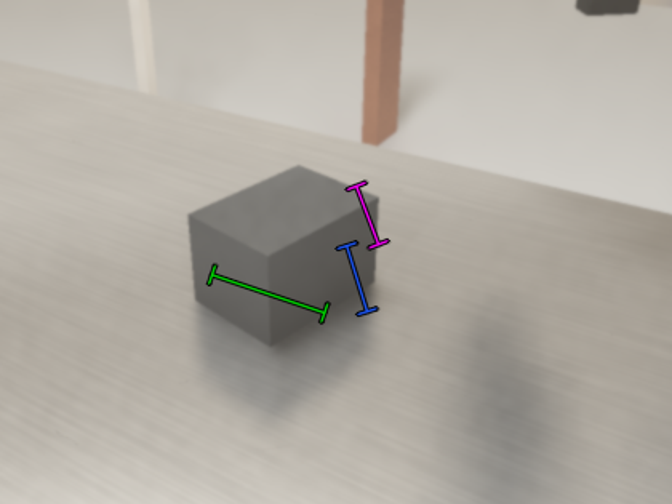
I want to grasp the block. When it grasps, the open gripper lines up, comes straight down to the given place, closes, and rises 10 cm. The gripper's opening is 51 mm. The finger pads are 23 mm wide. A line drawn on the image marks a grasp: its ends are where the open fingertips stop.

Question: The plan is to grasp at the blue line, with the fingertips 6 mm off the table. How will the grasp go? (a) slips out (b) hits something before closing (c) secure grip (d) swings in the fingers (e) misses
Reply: b
